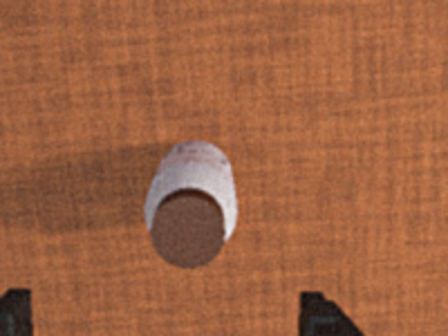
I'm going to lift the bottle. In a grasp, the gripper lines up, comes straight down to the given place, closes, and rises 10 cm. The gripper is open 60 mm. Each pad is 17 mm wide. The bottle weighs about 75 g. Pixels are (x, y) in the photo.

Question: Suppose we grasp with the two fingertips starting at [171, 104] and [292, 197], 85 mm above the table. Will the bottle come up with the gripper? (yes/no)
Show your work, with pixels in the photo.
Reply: Way in: clear.
Between the pads: nothing. They close 10 mm to the side of it.
Answer: no
